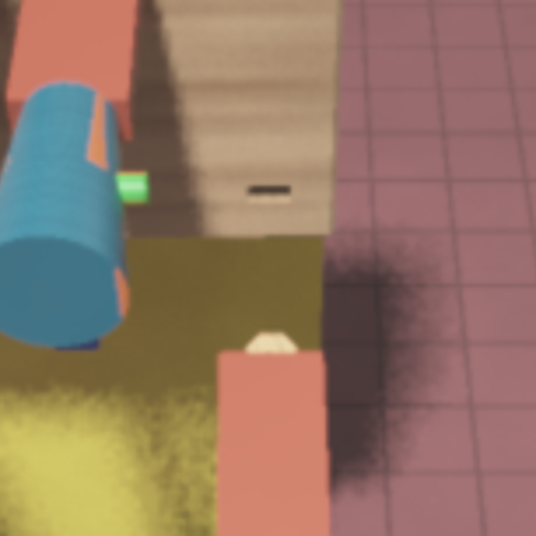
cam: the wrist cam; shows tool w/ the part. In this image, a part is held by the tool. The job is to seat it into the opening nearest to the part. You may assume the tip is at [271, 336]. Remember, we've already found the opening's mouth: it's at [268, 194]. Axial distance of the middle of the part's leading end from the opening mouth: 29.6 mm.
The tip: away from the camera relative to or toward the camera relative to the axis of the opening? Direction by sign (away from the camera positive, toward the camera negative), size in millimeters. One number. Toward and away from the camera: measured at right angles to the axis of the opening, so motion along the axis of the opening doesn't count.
-2.2

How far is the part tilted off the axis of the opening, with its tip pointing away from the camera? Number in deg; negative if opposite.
-1

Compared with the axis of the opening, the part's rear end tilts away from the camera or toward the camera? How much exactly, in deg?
Away, 1°

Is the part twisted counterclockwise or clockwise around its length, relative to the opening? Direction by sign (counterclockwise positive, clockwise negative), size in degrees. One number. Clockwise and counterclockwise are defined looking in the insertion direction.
0
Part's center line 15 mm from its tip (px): [272, 430]
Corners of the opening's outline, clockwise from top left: [246, 186], [291, 186], [291, 201], [246, 202]
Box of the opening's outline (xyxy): [246, 186, 291, 202]
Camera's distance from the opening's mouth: 18.6 cm
